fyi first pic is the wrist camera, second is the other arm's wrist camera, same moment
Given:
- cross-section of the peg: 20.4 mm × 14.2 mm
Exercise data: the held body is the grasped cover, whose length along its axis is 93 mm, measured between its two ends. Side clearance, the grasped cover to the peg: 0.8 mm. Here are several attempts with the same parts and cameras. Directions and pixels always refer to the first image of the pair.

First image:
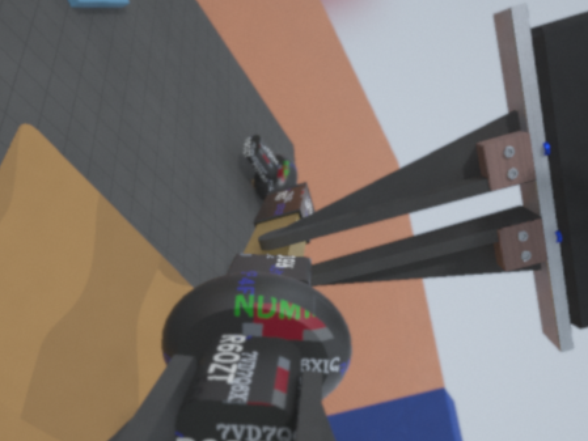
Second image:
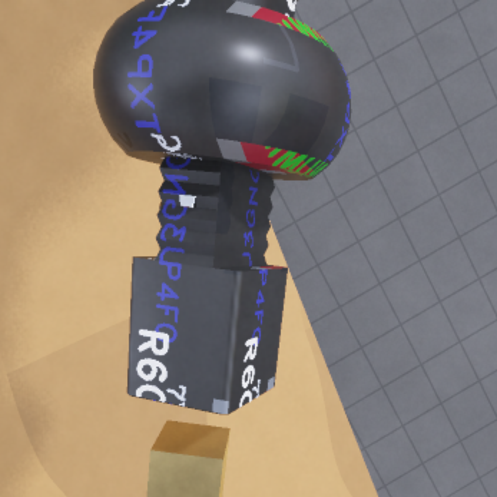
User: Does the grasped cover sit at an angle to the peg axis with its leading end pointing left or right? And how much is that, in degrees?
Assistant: Left, 0.7 degrees
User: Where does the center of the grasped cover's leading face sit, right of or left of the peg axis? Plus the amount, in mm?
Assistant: Right, 2.2 mm
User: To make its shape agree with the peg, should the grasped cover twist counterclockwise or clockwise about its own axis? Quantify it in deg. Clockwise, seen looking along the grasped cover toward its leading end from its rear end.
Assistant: Counterclockwise, 18.6 degrees
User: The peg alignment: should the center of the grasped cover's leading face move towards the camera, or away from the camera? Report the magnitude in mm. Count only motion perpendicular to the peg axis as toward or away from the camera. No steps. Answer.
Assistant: Away, 3.5 mm
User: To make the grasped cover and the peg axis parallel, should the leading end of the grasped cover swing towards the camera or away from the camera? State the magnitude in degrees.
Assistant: Away, 1.0 degrees
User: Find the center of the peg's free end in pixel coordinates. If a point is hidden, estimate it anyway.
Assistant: (267, 279)

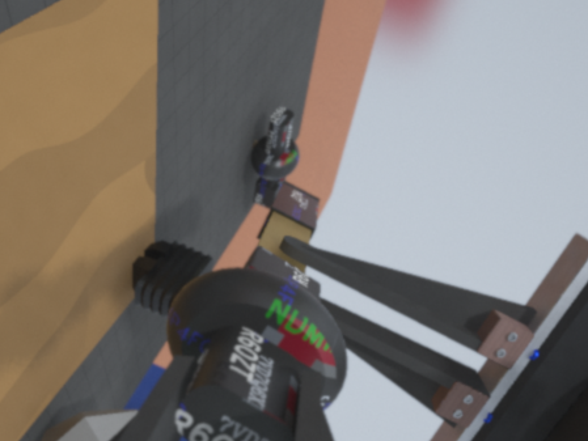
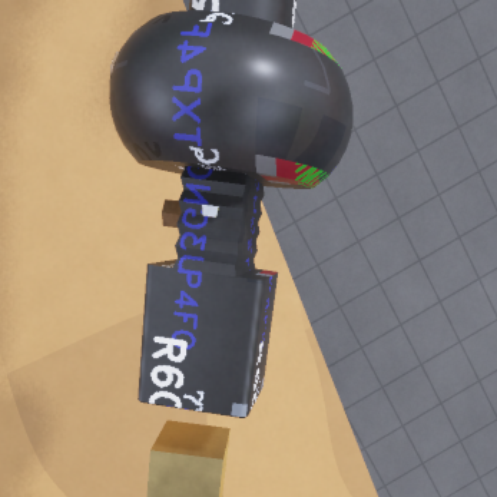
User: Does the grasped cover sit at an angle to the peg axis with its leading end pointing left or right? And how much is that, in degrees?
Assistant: 0.0 degrees
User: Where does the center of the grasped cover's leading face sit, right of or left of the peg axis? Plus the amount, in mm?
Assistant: Right, 1.8 mm
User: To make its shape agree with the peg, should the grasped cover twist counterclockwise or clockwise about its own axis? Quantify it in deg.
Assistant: Counterclockwise, 5.6 degrees
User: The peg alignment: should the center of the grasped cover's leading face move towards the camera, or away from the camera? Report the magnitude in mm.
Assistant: Away, 1.4 mm
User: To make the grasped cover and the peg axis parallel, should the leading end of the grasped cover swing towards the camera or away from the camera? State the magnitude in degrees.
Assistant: 0.0 degrees
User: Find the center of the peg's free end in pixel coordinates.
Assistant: (271, 280)

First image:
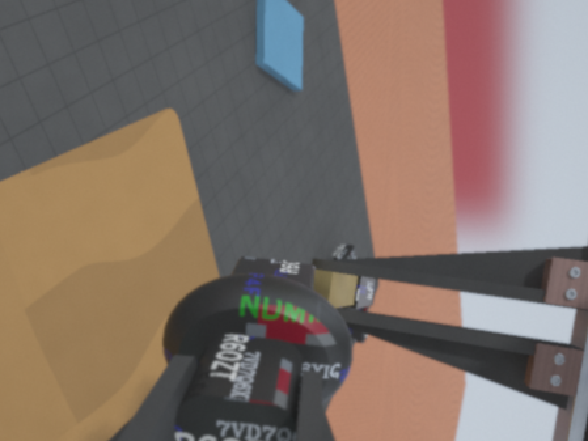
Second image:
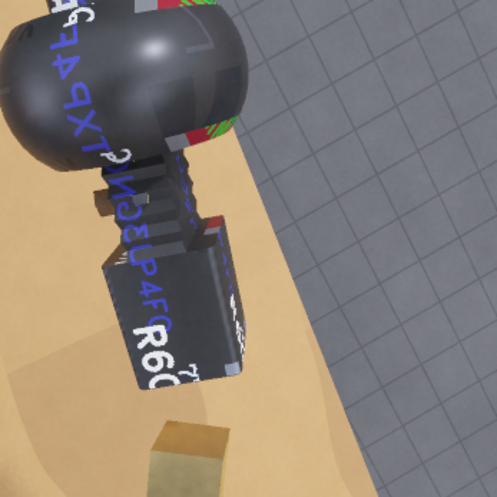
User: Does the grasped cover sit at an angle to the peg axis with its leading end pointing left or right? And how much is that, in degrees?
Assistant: Left, 9.4 degrees
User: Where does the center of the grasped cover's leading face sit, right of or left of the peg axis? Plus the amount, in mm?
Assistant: Left, 7.1 mm
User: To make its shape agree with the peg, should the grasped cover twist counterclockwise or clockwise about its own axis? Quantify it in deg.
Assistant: 0.0 degrees
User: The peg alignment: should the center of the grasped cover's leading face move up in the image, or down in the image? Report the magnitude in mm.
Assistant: Up, 0.5 mm
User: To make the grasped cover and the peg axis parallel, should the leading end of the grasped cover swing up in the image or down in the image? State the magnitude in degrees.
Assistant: Down, 19.0 degrees
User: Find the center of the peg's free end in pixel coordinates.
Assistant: (303, 286)

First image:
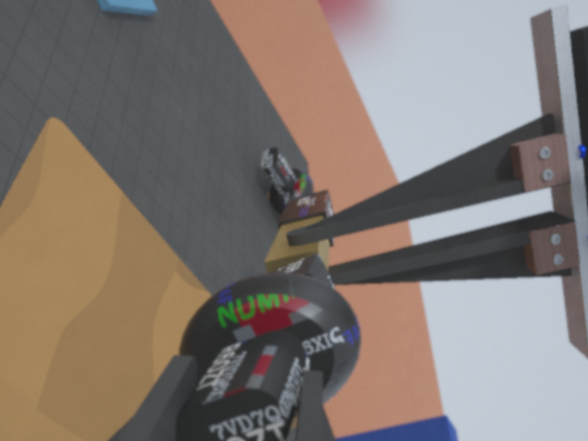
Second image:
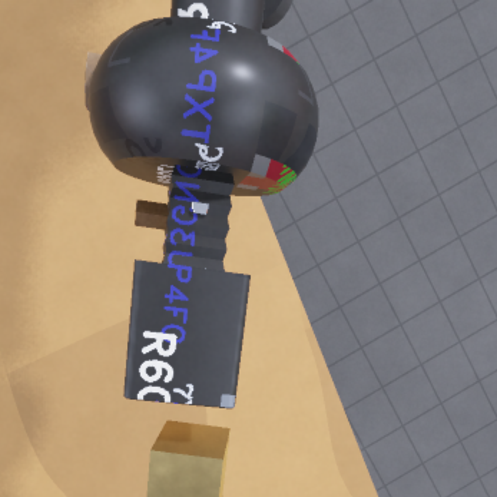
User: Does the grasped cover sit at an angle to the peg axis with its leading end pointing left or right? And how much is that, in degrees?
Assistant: Right, 4.5 degrees
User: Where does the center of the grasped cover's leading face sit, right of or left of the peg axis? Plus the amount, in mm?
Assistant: Right, 1.8 mm
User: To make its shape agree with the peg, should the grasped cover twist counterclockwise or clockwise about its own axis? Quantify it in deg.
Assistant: Clockwise, 10.0 degrees
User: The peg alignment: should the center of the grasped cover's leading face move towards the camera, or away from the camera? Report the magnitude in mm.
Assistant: Towards, 3.7 mm
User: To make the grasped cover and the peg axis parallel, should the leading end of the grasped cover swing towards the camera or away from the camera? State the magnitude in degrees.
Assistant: Away, 2.3 degrees
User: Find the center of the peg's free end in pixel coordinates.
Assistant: (295, 274)
